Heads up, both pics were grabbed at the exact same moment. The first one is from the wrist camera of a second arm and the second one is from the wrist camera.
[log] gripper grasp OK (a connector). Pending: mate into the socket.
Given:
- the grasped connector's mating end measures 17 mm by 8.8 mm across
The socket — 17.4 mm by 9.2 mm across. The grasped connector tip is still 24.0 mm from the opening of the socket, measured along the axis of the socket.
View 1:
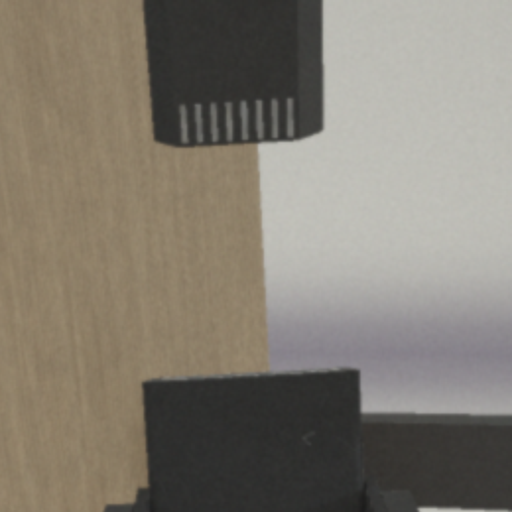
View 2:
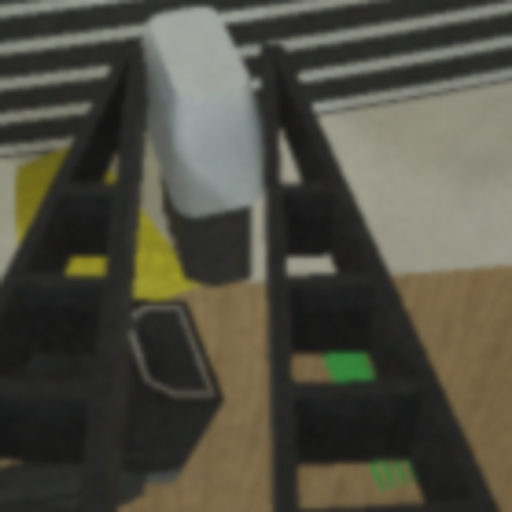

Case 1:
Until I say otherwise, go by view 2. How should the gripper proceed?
Swing the connector's tail end 18 degrees right and 13 degrees away from the camera, pivoting on its tip. Move the connector 2.1 mm right and 1.5 mm away from the camera. Then push it straight in.
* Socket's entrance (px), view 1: (250,374)
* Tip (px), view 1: (238,135)
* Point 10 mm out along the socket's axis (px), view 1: (245,278)
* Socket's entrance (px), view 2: (166,349)
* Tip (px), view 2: (203,244)
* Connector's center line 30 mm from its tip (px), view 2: (198,85)
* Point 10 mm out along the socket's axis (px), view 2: (187,308)
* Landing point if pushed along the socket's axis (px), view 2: (151,349)
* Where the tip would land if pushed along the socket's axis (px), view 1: (250,374)

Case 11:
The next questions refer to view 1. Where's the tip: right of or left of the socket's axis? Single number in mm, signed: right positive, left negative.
0.0
